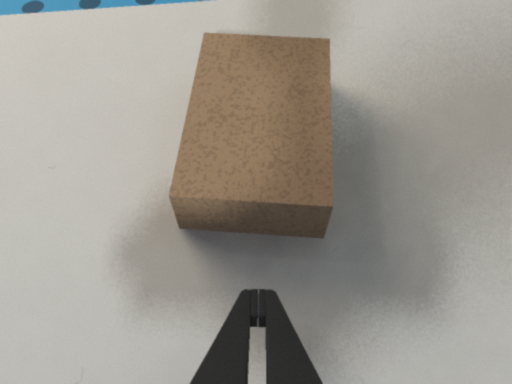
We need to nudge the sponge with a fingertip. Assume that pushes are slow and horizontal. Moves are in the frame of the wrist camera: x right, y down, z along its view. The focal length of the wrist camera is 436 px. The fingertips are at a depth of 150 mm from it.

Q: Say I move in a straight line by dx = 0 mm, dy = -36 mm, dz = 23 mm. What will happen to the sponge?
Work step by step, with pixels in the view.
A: The push goes from (258, 294) to (258, 189).
In the view, it goes mostly up.
The center of mass is at (259, 127).
The push's line passes through the center of mass.
Pushing up, through the center of mass, slides it with almost no turn.
Answer: It slides along with almost no turn.

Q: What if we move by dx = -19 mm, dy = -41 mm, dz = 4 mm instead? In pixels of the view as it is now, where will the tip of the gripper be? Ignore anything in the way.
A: (203, 175)

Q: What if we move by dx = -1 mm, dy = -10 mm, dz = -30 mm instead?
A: (255, 284)

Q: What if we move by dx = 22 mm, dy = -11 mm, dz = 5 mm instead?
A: (319, 258)

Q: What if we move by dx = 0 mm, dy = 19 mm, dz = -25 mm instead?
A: (258, 380)

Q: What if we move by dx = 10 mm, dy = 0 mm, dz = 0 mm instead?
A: (288, 294)
